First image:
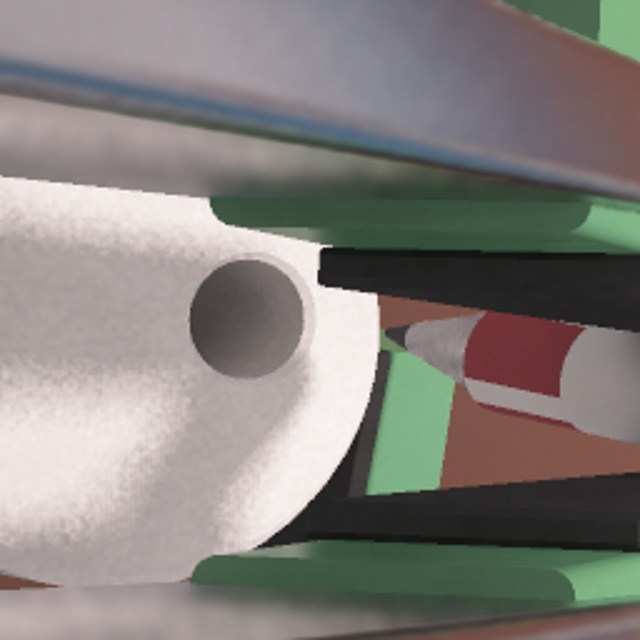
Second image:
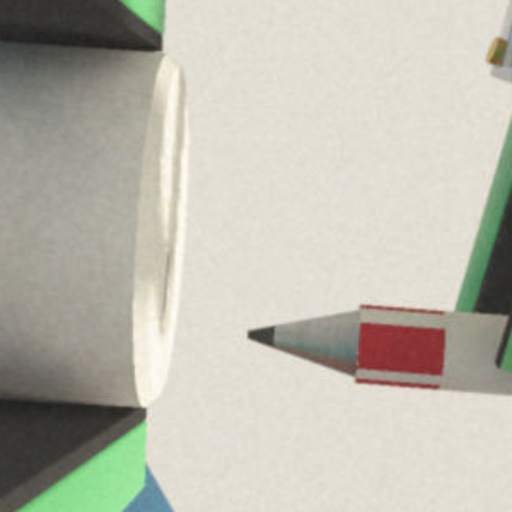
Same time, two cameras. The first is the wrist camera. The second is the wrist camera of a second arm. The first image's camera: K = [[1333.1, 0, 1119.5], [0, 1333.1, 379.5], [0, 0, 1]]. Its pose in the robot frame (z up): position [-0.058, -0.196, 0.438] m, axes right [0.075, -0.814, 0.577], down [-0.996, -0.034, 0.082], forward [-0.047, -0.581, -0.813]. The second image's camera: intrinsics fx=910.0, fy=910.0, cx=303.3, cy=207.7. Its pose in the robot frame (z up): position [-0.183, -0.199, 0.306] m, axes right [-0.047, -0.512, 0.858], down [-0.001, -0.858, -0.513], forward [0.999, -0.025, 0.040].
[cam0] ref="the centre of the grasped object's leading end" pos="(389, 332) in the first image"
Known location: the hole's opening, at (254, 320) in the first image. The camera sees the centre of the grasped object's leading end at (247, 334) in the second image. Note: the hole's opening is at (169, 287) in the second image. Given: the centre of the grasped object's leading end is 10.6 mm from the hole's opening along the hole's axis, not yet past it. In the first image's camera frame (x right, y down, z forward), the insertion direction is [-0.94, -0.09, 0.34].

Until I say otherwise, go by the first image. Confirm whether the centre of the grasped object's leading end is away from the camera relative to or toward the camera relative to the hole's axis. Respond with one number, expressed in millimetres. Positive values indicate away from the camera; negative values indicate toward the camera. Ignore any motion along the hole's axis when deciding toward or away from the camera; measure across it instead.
5.5
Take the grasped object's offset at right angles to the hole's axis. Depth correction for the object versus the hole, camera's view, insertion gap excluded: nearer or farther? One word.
nearer
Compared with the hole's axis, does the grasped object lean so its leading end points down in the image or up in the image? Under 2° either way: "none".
Up
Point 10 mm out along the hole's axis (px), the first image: (333, 327)
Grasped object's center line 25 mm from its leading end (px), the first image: (602, 376)
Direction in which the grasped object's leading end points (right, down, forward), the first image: [-0.93, -0.17, 0.33]
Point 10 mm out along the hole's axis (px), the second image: (245, 292)
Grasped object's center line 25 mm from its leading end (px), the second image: (439, 350)
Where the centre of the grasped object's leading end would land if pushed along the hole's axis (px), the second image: (166, 329)
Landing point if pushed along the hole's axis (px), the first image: (308, 324)
